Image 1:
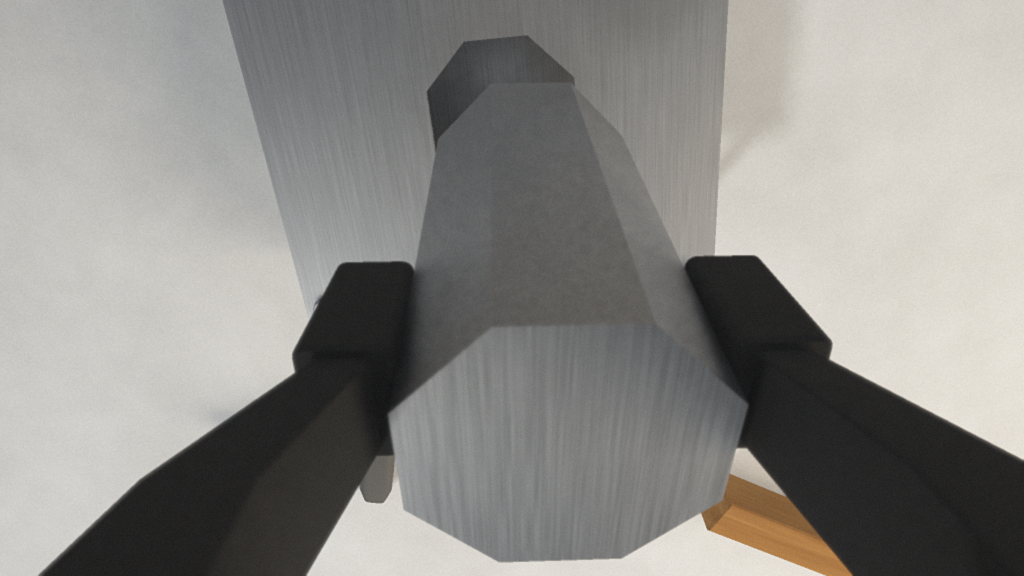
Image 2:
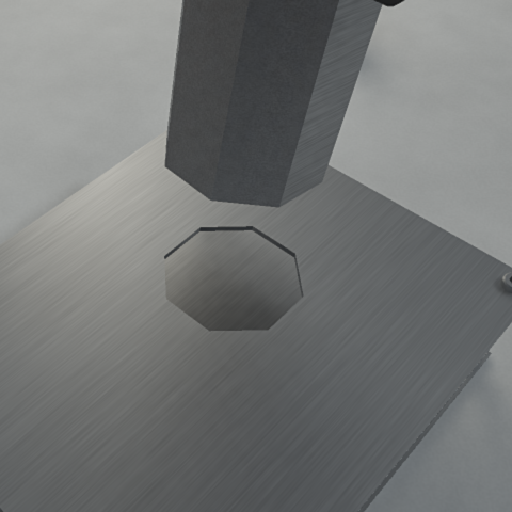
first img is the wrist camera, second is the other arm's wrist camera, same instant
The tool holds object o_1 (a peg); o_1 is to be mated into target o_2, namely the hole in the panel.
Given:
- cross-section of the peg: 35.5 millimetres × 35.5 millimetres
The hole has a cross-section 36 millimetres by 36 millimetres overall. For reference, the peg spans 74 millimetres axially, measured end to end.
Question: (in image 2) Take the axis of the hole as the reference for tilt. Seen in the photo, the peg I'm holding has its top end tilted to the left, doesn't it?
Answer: No
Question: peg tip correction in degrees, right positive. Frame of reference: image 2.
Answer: 4
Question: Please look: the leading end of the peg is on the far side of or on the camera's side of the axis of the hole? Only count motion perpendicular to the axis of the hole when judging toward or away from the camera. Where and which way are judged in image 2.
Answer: Far side
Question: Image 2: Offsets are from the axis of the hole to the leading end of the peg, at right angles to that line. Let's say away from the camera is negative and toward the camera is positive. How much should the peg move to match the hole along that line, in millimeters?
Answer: +6.1 mm
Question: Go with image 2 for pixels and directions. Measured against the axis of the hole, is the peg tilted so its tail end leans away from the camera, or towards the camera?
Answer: Away
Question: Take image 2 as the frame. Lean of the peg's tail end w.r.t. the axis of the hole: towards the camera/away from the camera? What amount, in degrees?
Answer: Away, 6 deg
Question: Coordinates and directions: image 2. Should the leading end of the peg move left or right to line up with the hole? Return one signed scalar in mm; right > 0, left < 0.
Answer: 1.7
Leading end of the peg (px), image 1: (529, 172)
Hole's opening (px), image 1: (503, 115)
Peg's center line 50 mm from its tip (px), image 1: (549, 324)
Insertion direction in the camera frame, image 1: [-0.02, -0.45, 0.89]
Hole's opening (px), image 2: (232, 275)
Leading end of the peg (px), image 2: (242, 155)
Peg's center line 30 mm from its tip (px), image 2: (270, 28)
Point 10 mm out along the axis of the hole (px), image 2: (235, 250)
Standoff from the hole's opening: 36.0 mm
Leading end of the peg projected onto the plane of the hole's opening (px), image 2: (228, 257)
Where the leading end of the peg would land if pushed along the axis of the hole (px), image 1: (523, 130)
